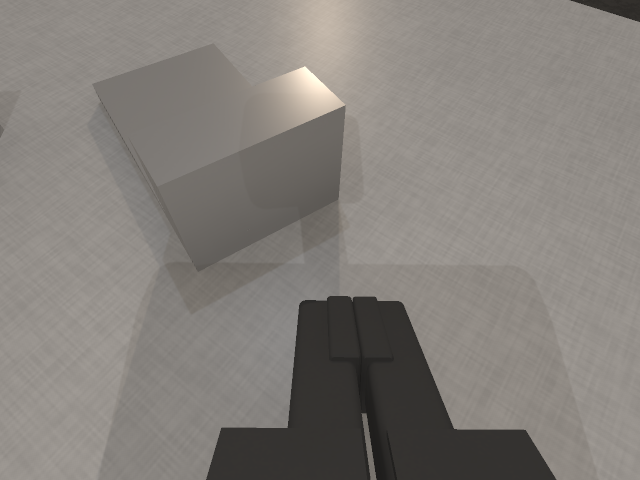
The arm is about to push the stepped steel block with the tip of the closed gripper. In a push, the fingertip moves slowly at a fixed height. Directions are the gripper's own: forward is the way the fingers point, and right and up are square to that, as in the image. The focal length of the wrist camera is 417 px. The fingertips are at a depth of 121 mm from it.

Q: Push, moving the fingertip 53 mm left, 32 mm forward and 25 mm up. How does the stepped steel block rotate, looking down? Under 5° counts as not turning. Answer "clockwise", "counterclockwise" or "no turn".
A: clockwise
